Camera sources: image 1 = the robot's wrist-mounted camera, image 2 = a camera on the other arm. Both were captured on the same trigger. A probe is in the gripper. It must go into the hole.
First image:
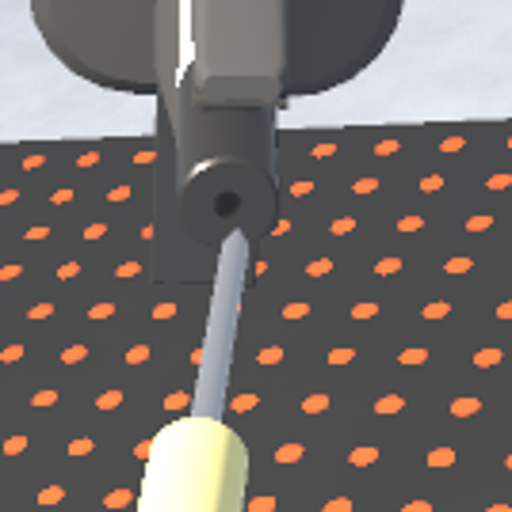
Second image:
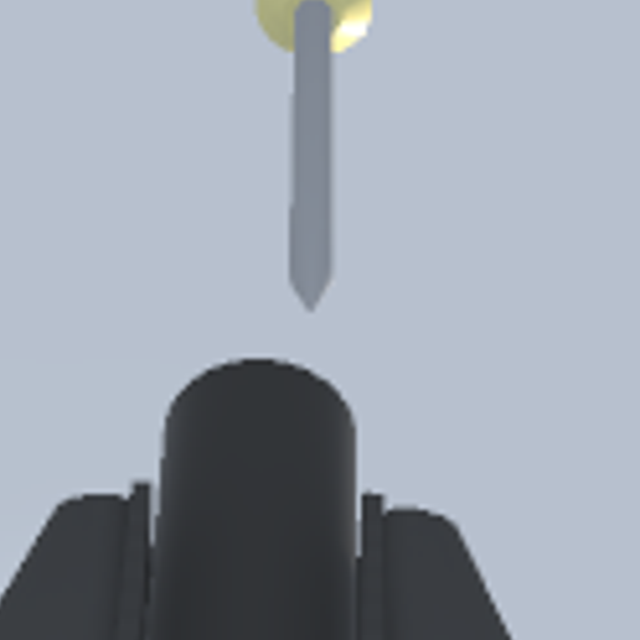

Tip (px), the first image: (238, 230)
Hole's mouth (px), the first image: (228, 205)
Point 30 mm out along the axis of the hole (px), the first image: (232, 369)
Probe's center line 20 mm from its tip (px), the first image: (218, 342)
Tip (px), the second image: (310, 309)
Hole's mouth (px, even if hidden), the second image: (260, 433)
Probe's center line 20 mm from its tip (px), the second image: (312, 132)
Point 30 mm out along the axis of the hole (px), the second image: (275, 107)
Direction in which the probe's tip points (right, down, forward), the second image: [-0.03, 0.52, -0.86]
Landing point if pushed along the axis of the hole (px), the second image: (307, 424)
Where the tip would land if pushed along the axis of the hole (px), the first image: (236, 182)

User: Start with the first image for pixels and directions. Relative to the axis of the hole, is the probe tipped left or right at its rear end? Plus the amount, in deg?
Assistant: 5° left

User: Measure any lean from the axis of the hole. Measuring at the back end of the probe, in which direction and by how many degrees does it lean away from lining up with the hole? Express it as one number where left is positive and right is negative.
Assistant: +5°

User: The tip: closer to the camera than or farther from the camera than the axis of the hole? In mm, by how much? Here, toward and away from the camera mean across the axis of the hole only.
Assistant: 2.2 mm closer

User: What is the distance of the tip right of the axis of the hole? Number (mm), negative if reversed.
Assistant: 0.8

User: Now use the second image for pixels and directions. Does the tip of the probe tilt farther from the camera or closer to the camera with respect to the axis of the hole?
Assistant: Closer

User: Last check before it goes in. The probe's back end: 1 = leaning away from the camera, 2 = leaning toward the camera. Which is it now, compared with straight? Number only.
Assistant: 1
